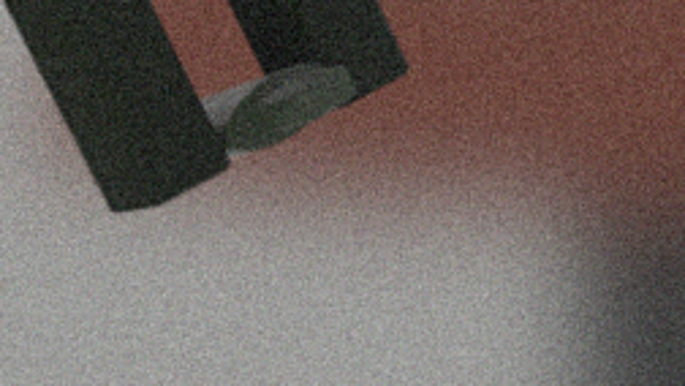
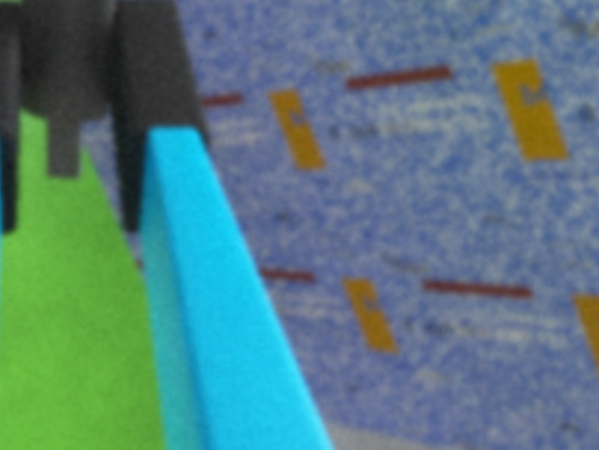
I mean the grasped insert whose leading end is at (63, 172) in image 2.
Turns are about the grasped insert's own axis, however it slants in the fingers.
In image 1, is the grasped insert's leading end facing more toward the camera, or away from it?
Toward

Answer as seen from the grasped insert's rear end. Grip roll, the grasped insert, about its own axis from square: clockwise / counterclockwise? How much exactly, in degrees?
7° clockwise
